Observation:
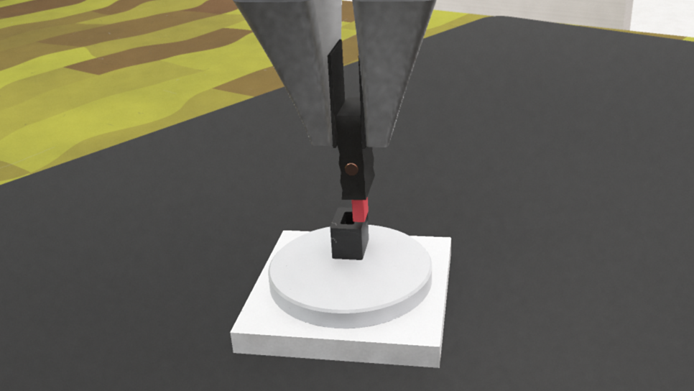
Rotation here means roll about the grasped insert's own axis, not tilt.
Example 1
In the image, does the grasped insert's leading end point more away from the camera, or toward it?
away
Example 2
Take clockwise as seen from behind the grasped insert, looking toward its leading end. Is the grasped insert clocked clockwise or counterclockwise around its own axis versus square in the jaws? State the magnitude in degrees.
0 degrees
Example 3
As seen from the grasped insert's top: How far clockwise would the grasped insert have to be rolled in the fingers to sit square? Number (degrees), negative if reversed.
0
